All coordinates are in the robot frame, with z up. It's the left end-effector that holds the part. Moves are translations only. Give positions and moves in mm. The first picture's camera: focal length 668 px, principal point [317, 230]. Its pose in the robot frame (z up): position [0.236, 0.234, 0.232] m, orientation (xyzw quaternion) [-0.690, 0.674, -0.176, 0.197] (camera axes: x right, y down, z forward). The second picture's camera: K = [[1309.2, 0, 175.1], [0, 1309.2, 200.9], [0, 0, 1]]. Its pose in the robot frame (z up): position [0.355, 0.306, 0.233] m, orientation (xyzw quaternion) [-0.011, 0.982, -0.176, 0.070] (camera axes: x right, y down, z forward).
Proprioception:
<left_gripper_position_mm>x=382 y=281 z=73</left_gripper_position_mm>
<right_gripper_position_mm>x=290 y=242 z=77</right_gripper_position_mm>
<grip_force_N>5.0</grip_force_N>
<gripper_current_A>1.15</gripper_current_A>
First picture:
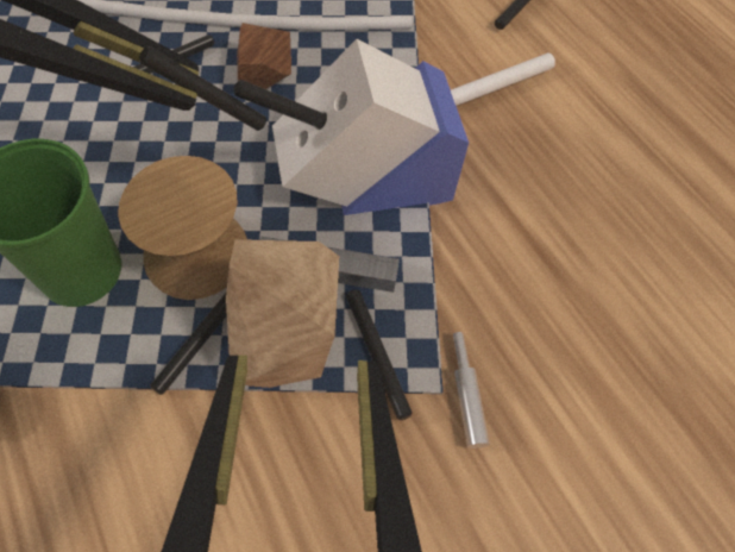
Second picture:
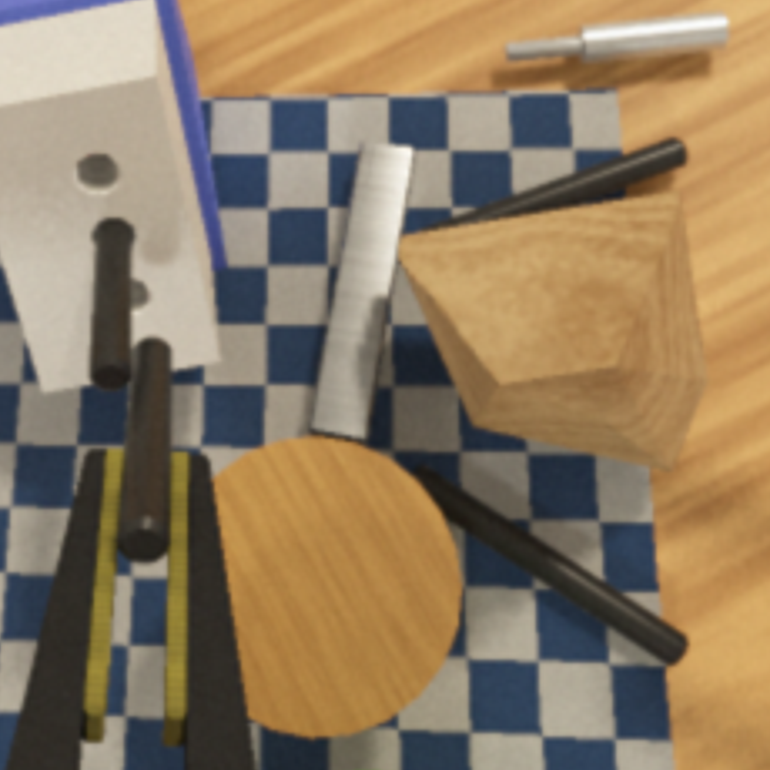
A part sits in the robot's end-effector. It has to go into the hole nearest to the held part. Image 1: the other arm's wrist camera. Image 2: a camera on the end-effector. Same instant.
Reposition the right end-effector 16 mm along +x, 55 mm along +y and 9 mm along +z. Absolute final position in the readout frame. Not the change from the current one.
x=306 y=297 z=86
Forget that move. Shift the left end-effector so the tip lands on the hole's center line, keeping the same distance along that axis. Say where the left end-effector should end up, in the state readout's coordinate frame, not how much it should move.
x=386 y=284 z=70
